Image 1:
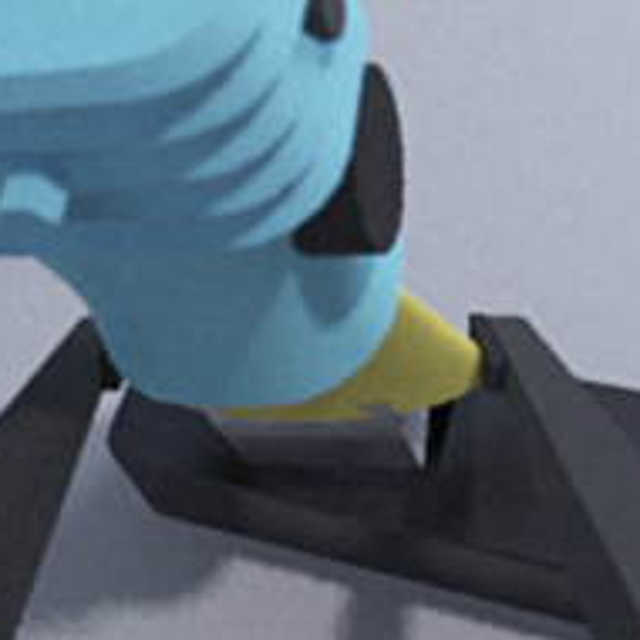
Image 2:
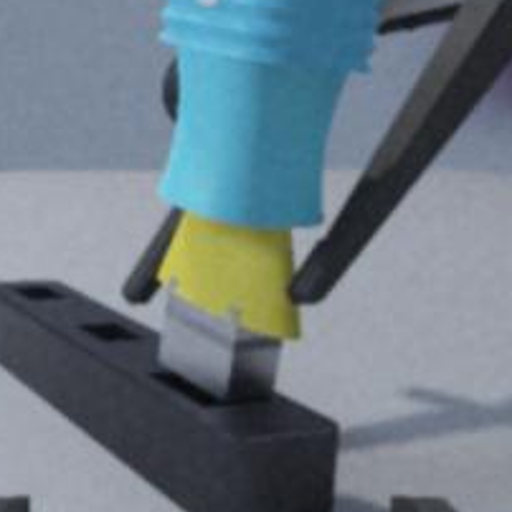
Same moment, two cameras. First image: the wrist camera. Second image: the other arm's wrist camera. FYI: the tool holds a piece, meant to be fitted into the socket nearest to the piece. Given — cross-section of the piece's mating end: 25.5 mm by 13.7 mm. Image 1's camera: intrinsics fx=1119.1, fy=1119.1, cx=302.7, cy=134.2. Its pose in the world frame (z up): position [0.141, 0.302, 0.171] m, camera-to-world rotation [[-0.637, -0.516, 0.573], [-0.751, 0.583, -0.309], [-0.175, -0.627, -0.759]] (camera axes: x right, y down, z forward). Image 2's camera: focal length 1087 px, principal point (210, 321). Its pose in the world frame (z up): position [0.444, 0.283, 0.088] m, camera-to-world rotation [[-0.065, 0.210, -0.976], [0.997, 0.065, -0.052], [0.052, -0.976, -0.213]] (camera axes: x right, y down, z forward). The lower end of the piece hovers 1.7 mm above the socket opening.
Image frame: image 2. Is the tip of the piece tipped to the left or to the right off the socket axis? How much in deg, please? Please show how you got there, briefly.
Tip at (214, 378)
50 mm back along its center line: (247, 158)
If it were straight, that would be at (226, 154)
The difference has a component of 20.9 px to the right
At about 4.69 px/mm, that's 20.9 / 4.69 = 4.5 mm
Its upper end leans asin(4.5 / 50) = 5° that way, so its tip points to the left
Final answer: Left, 5°
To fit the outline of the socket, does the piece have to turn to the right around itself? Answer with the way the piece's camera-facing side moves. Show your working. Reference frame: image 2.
Across its tip, its midline runs from (191, 381) to (236, 376)
Matched to the socket, that would run from (188, 380) to (239, 377)
So it's rolled about 9° to the right
Final answer: No
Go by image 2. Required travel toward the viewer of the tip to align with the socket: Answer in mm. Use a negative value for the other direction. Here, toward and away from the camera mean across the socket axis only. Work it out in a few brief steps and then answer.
Image 2: tip at (214, 378), socket at (207, 386)
Image 1: tip at (341, 422), socket at (347, 418)
Let g be the gap along the axis, d the offset away from image 2's camera, and s the offset to the right in image 2
s ≈ 1.4 mm
In image 2 it looks 1.8 mm out along the axis: 0.96 g + 0.27 d = 1.8
In image 1 it looks -0.3 mm out along the axis: 0.44 g - 0.79 d - 0.41 s = -0.3
Solving: g = 1.7 mm, d = 0.6 mm
Final answer: +0.6
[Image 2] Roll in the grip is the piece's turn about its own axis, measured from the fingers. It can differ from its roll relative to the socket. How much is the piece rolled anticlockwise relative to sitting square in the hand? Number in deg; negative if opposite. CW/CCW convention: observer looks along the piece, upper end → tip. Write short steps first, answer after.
Across its tip, its midline runs from (191, 381) to (236, 376)
Square in the fingers, that would run from (194, 383) to (234, 374)
So it's rolled about 9° clockwise
Final answer: -9
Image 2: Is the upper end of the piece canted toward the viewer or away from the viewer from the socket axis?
Toward
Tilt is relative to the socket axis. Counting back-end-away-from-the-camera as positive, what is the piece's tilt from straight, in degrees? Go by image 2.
-5 degrees
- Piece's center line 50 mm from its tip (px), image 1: (219, 232)
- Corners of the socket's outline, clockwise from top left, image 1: (272, 347), (458, 384), (431, 498), (235, 452)
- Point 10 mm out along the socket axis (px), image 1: (336, 386)
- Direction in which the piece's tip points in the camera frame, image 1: [0.29, 0.61, 0.74]
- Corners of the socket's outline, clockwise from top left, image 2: (145, 373), (210, 367), (274, 400), (204, 408)
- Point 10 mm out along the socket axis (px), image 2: (210, 343)
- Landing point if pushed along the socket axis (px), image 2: (214, 386)
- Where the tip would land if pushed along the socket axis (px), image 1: (342, 427)
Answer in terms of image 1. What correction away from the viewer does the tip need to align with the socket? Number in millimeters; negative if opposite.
+1.2
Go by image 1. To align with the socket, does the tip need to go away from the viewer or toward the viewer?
Away
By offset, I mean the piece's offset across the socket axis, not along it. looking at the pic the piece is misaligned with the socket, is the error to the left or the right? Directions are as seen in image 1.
to the left
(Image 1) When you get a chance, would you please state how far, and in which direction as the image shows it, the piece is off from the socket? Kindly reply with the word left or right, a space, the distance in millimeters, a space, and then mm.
left 1.0 mm
